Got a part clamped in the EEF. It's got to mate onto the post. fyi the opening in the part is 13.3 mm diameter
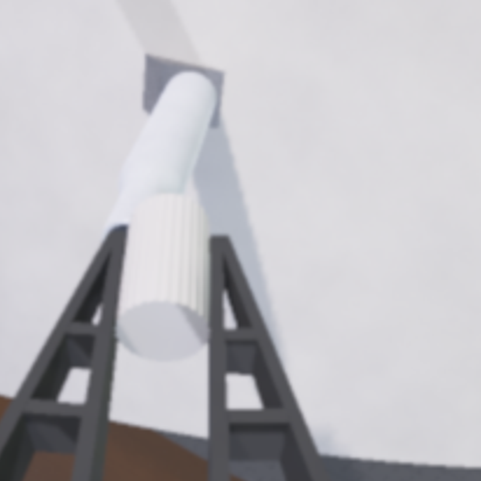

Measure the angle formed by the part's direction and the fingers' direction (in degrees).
0
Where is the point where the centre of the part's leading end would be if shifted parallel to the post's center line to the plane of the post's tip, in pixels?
(172, 218)
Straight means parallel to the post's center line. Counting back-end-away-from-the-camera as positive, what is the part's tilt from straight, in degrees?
3 degrees
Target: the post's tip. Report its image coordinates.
(126, 242)
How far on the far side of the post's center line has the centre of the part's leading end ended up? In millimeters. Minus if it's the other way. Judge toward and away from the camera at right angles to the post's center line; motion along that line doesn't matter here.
-11.3
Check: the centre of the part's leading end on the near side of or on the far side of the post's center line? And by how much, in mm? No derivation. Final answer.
11.3 mm to the near side
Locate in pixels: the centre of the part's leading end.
(169, 225)
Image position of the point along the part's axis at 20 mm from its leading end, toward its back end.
(165, 288)
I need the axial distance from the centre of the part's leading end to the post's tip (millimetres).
2.9
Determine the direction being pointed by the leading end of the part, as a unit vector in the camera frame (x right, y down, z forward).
[0.02, -0.56, 0.83]
